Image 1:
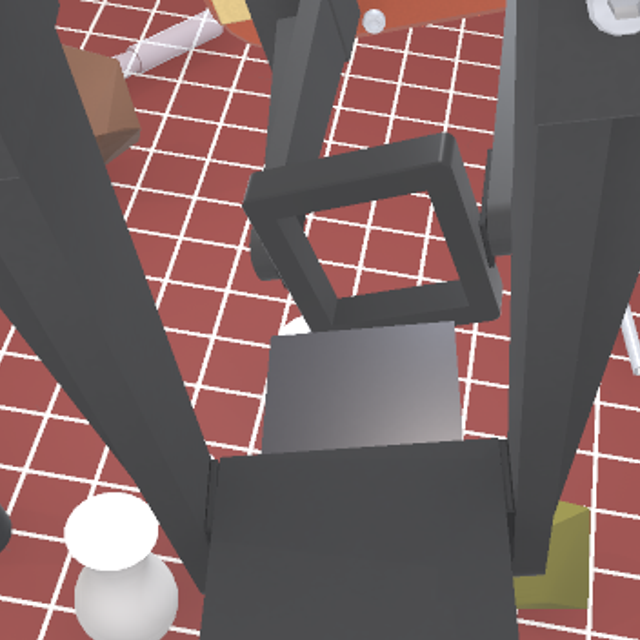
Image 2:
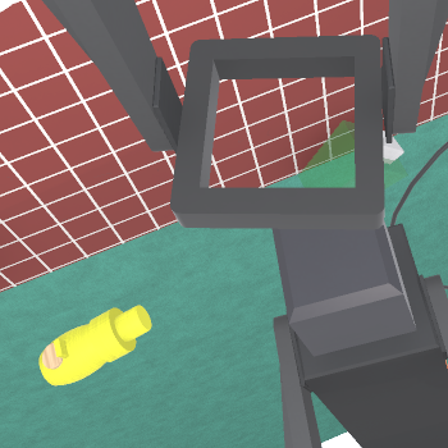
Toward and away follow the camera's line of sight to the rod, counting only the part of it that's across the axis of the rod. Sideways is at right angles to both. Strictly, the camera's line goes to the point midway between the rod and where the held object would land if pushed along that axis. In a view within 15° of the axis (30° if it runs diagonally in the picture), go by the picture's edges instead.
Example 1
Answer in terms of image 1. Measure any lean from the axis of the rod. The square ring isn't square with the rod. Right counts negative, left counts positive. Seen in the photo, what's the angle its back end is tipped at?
-8°
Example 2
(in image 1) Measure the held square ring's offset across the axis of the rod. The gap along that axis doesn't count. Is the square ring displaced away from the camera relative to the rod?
Yes
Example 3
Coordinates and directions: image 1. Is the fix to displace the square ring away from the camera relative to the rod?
No
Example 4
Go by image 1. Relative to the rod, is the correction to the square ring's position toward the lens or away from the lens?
Toward the lens
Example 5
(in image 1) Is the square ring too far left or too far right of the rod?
right
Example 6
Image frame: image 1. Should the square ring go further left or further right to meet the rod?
left
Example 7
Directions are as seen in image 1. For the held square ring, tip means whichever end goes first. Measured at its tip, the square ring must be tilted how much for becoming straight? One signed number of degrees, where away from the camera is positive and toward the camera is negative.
-8°
